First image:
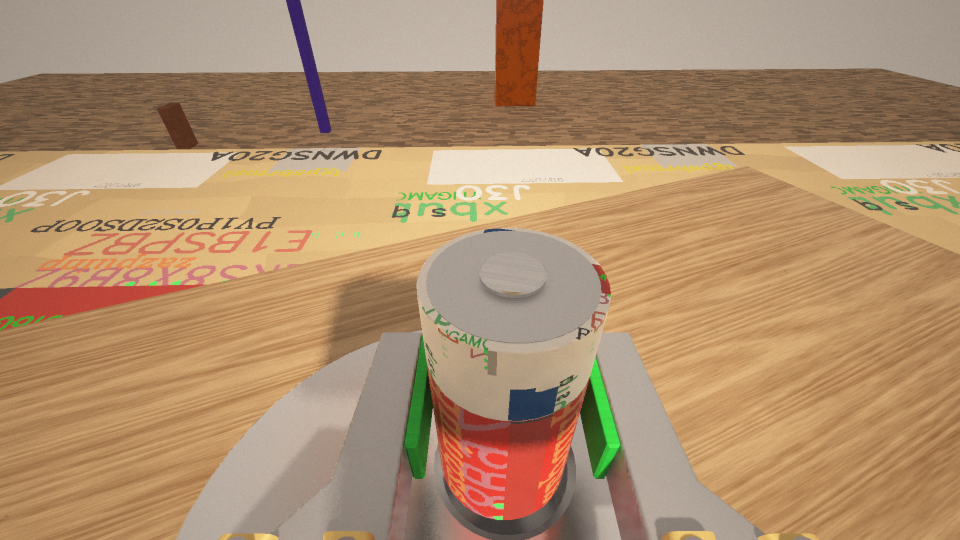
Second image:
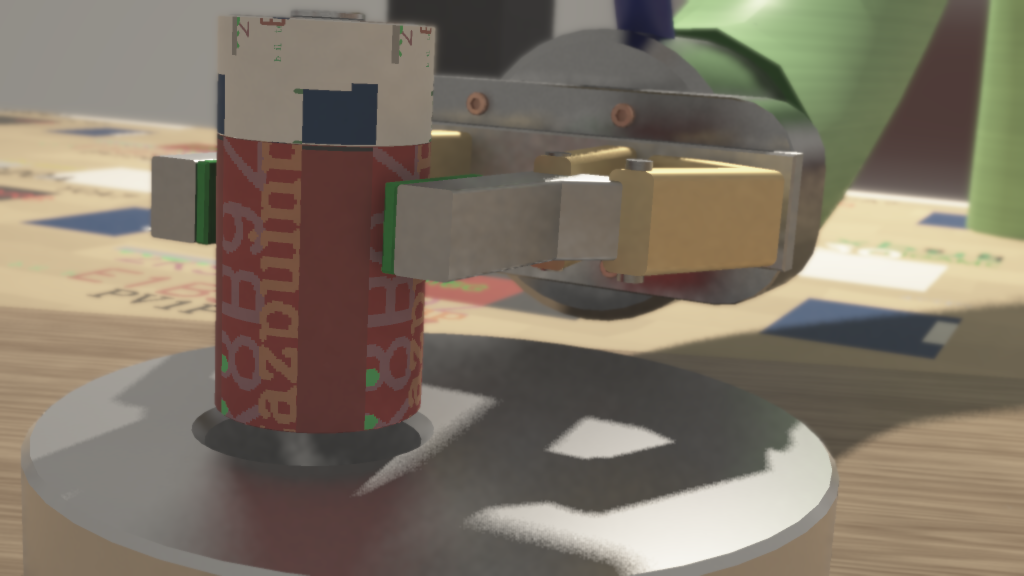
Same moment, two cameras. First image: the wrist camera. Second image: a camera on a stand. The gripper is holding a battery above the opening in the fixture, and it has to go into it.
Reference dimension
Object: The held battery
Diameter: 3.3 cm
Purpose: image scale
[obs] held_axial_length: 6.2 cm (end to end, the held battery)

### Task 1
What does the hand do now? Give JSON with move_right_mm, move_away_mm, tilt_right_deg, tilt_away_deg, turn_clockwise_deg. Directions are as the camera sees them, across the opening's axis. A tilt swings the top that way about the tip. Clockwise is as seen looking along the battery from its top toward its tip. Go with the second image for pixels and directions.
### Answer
{"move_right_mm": -0.6, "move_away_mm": 0.6, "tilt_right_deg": 0, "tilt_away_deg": 0, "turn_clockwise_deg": 0}
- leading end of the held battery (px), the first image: (502, 451)
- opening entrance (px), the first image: (504, 459)
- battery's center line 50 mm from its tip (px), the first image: (510, 321)
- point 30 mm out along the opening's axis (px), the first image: (509, 395)
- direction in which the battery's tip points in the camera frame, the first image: [0.00, 0.79, 0.62]
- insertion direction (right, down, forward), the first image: [0.00, 0.79, 0.62]
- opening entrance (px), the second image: (314, 425)
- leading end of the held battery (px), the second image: (318, 403)
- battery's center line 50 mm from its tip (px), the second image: (326, 92)
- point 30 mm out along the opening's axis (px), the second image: (318, 244)
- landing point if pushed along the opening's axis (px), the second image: (318, 426)
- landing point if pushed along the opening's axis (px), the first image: (501, 459)
